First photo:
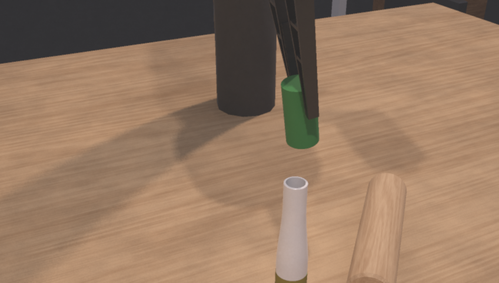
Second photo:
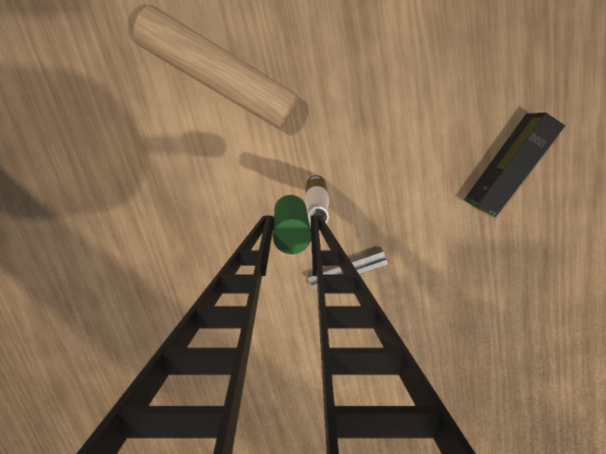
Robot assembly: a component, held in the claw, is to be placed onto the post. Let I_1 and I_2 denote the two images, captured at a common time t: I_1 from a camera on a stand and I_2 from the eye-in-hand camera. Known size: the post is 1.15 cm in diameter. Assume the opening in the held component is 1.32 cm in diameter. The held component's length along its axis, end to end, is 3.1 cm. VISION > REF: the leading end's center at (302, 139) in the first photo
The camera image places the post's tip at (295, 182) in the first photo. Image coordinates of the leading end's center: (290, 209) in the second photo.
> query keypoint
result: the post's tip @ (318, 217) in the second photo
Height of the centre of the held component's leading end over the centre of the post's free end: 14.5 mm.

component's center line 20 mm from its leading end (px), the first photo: (300, 104)
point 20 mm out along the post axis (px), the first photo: (297, 145)
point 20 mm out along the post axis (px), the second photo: (318, 227)
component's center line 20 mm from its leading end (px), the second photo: (291, 226)
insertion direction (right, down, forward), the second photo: [0.02, -0.28, 0.96]
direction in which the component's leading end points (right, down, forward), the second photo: [-0.06, -0.41, 0.91]
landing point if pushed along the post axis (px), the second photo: (292, 203)
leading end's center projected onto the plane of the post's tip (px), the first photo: (301, 165)

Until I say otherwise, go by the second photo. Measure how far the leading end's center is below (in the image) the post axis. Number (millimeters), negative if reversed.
-7.2

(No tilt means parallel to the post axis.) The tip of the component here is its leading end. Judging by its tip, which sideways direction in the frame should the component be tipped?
Right

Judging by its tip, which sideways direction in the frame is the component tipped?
Left

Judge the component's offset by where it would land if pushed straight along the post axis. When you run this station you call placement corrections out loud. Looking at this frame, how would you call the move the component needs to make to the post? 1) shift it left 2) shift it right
2

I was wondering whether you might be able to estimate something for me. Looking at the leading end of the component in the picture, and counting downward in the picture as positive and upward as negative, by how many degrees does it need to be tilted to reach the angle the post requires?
+8°
